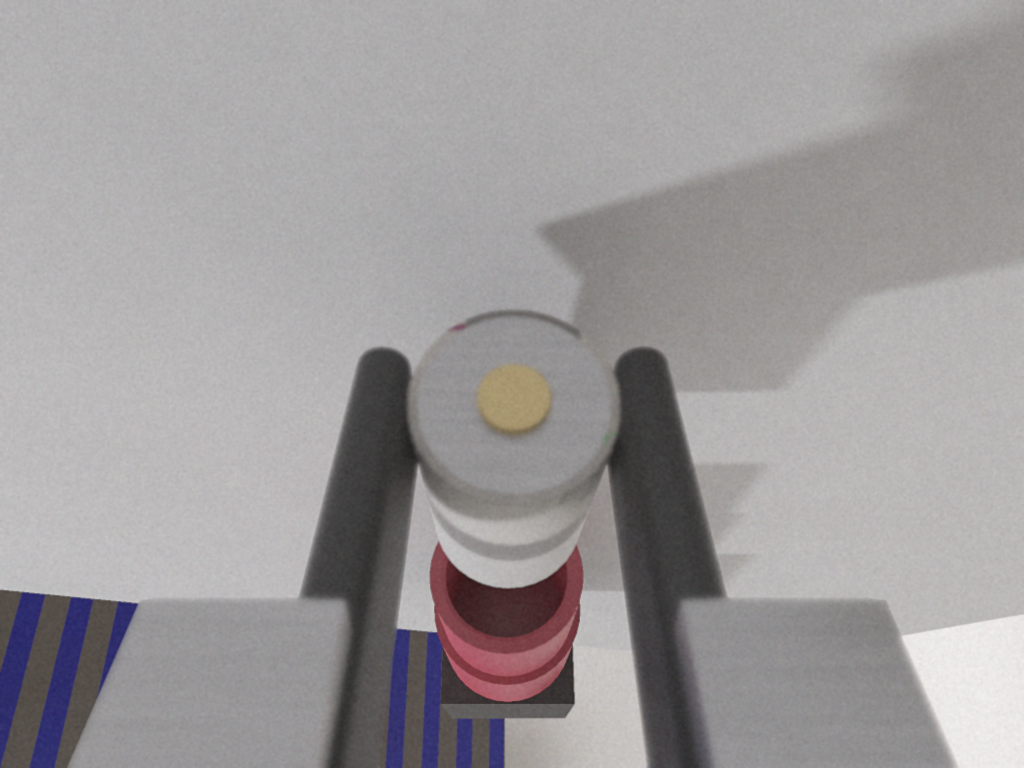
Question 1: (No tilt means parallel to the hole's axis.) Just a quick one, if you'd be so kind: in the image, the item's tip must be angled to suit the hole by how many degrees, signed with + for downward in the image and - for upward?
+2°

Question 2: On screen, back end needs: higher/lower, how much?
Higher, 2°

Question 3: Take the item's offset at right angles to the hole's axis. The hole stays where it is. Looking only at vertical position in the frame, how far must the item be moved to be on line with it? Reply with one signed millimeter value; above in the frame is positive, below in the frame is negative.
-1.6 mm

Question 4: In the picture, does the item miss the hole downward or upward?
It misses upward in the picture.
